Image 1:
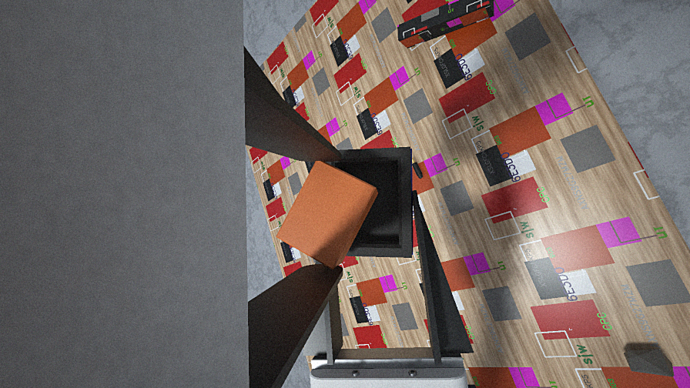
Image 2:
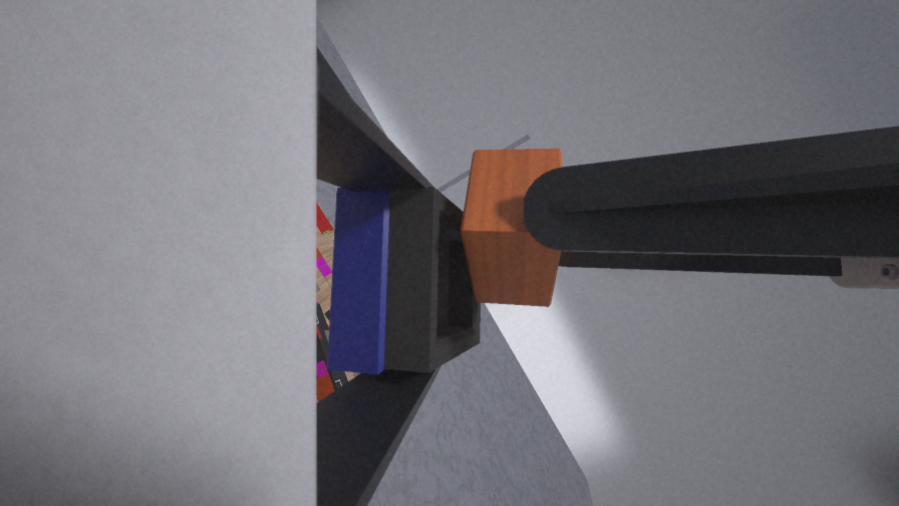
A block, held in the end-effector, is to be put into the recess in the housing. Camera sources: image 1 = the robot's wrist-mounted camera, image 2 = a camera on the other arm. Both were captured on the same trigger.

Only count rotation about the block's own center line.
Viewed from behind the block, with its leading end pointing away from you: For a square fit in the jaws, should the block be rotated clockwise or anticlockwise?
Anticlockwise
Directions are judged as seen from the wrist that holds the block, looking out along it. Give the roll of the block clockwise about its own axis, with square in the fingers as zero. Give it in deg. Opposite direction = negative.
28
